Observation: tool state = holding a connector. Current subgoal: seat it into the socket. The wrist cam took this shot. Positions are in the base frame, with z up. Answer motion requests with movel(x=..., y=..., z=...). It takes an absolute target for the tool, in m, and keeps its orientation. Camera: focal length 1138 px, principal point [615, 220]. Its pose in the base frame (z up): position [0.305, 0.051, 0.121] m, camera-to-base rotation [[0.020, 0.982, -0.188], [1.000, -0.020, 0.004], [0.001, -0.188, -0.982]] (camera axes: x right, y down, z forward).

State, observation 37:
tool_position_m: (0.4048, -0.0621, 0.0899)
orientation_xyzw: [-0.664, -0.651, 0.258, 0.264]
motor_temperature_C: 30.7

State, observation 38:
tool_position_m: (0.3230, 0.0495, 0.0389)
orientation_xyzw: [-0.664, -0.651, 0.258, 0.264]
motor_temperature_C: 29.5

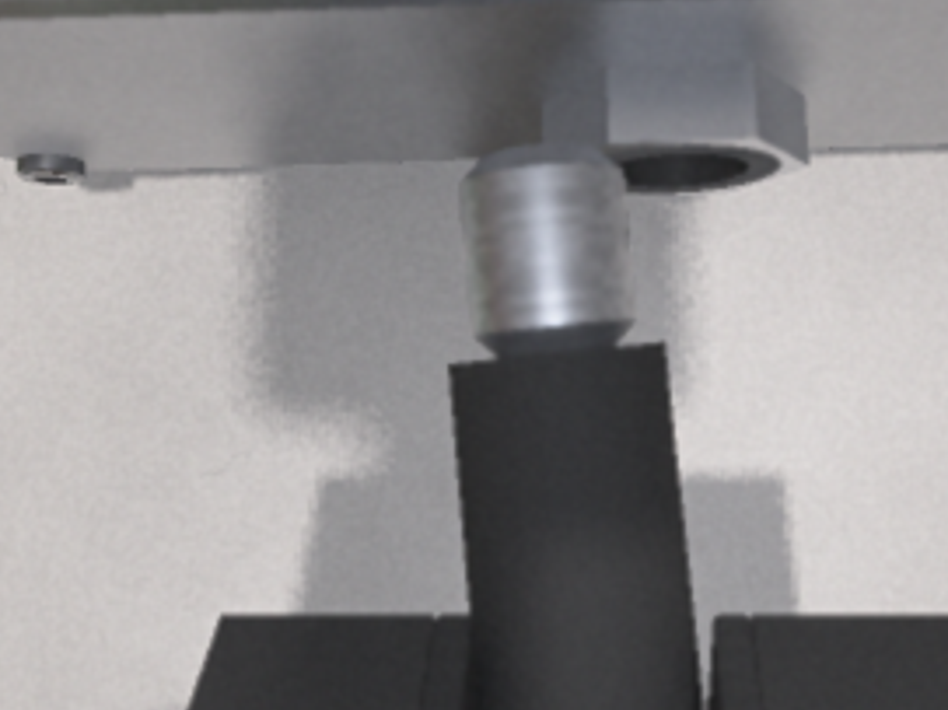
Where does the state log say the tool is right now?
(0.3230, 0.0495, 0.0389)
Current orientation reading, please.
[-0.664, -0.651, 0.258, 0.264]
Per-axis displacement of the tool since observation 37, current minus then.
(-0.0818, 0.1116, -0.0510)
